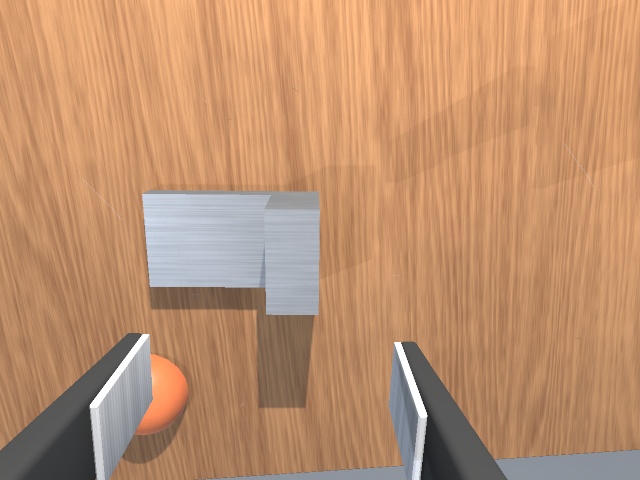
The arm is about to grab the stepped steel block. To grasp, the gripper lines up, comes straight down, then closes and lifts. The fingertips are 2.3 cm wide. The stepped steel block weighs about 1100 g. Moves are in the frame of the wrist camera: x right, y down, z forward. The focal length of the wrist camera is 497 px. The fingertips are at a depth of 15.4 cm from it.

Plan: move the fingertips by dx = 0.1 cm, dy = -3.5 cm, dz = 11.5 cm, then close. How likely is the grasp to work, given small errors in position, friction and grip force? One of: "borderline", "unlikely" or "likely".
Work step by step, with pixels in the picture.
Open fingertips: (225, 248) and (361, 253)
Their height above the table: 3.6 cm
Way in: clear.
The fingers overlap it by 1.7 cm from their tips.
Width at the pads: 2.7 cm
Once gripped, the pads press on it head-on.
Weight: about 1100 g
Center of mass: (259, 244), 2.0 cm horizontally from the middle of where it's gripped
The pads can hold that.
Answer: likely
